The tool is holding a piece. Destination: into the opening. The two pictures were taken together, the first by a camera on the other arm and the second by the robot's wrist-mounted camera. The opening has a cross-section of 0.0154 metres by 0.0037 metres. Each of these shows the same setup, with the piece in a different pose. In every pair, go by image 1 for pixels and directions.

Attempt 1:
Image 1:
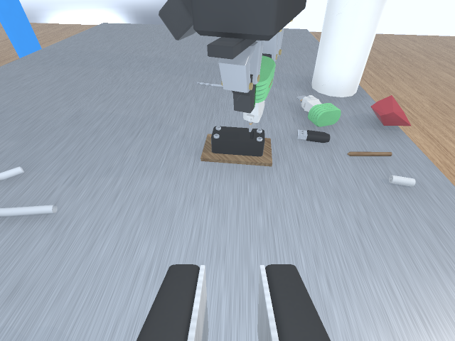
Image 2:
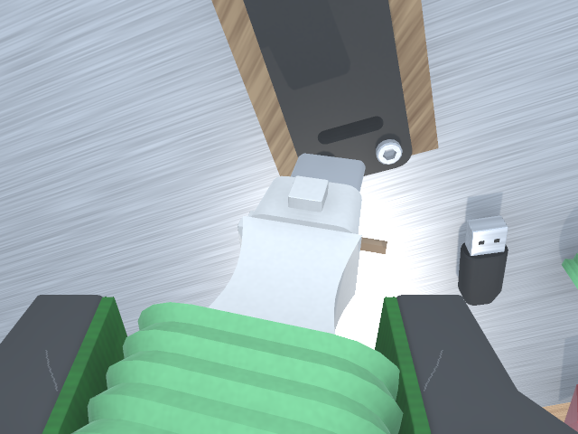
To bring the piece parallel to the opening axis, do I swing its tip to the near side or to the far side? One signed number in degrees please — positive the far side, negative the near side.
-15.9
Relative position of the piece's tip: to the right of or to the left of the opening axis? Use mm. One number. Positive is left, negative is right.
+0.9
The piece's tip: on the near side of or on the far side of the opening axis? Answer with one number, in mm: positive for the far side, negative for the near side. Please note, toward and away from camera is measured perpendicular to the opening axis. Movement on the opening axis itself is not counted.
-5.2
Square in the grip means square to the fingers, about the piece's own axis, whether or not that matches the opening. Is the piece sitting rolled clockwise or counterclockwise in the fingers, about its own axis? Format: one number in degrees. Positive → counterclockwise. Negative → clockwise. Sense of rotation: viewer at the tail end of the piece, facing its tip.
+1.7
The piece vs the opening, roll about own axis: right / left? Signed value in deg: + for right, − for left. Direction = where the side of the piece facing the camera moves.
-16.2
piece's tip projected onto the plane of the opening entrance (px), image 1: (250, 137)

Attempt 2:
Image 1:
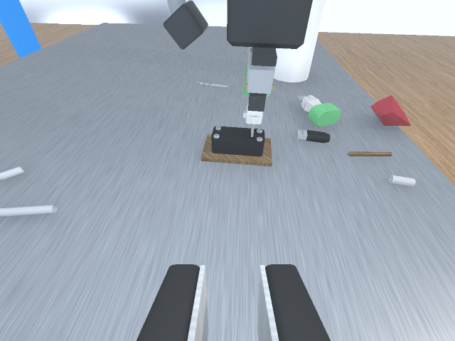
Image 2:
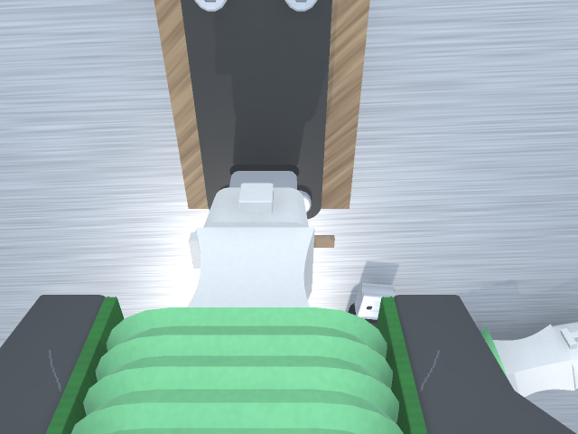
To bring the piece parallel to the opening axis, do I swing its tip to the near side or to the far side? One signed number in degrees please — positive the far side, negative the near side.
0.0
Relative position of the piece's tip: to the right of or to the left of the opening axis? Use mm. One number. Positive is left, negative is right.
0.0
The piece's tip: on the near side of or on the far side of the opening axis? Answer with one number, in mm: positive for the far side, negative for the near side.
0.0
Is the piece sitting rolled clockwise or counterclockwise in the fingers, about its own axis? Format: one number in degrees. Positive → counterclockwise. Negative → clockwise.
0.0
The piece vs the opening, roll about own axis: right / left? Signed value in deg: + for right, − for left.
0.0
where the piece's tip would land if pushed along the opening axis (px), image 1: (251, 134)

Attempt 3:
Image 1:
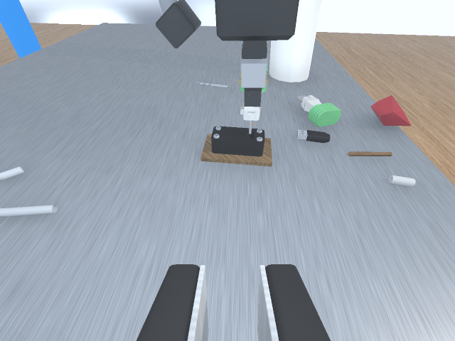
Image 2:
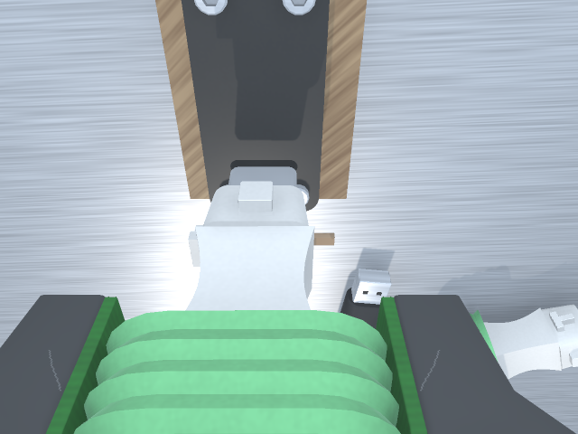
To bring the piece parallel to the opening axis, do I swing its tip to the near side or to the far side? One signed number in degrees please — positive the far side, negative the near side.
0.0
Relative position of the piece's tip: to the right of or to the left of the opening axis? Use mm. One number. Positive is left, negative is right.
+2.3
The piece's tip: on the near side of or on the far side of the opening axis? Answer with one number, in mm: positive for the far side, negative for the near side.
+0.2
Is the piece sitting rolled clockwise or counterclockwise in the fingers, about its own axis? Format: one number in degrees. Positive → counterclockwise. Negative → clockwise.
0.0
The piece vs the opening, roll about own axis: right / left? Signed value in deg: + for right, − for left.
0.0
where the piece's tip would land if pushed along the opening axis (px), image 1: (249, 134)
